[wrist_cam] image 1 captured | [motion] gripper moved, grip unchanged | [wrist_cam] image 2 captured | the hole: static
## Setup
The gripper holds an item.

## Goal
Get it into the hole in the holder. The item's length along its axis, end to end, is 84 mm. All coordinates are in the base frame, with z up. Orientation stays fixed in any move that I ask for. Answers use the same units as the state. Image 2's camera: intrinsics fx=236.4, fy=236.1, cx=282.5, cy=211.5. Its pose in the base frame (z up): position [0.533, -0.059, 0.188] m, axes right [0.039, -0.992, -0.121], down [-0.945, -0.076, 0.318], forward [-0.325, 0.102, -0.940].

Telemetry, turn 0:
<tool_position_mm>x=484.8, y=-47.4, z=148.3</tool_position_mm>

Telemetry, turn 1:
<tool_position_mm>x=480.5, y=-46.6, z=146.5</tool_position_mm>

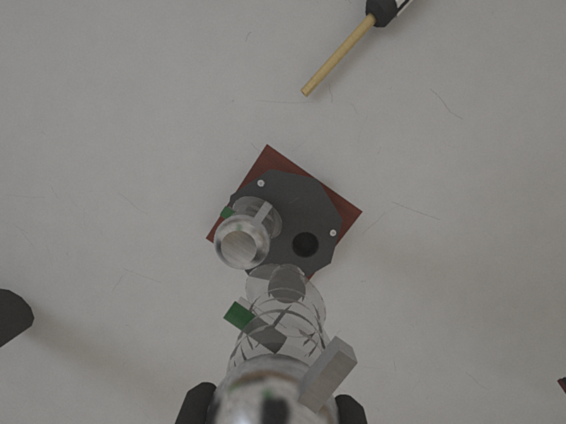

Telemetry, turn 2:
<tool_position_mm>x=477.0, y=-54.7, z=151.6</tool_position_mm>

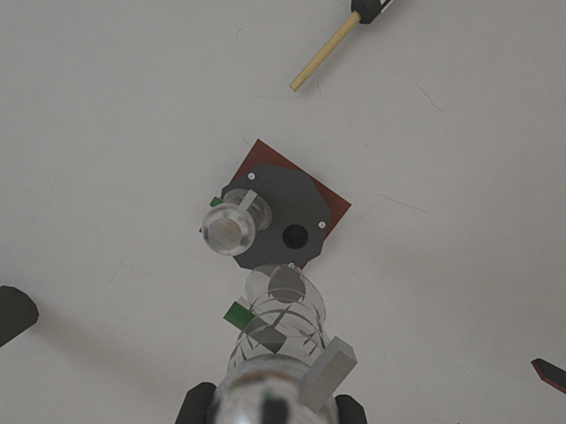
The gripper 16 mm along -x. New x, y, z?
x=461.0, y=-54.7, z=151.6

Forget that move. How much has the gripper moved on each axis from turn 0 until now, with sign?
x=-7.8, y=-7.3, z=3.3

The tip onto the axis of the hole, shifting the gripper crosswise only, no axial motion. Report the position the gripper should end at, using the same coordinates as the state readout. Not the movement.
x=480.5, y=-59.5, z=150.7
